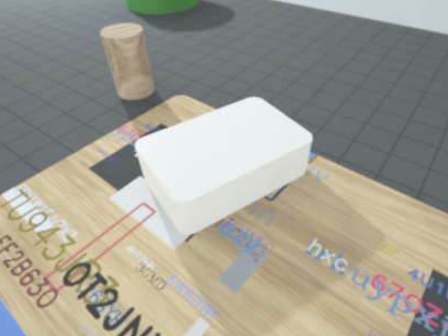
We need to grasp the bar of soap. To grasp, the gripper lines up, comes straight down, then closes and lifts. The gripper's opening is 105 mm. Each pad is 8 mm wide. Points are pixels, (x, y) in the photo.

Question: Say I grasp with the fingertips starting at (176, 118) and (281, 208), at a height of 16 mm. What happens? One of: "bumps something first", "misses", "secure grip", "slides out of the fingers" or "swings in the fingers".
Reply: secure grip
